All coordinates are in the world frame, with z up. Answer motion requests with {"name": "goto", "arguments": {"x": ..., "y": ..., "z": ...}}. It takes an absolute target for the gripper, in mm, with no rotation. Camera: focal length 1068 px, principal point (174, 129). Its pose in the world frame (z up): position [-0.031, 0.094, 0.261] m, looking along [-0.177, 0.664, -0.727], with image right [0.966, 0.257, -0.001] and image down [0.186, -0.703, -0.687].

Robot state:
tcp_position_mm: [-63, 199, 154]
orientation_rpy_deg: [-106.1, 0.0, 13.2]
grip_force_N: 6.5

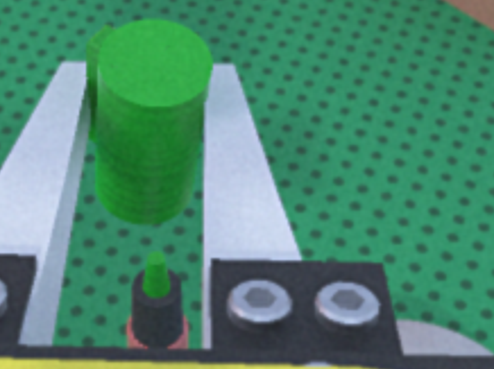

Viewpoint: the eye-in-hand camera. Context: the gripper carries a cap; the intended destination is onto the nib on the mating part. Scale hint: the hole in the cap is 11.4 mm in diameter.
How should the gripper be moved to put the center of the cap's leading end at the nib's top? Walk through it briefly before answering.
Now at [-63, 199, 154]
Move by [-1, 8, -29]
x: -63 - 1 = -64
y: 199 + 8 = 207
z: 154 - 29 = 125
Answer: {"name": "goto", "arguments": {"x": -64, "y": 207, "z": 125}}
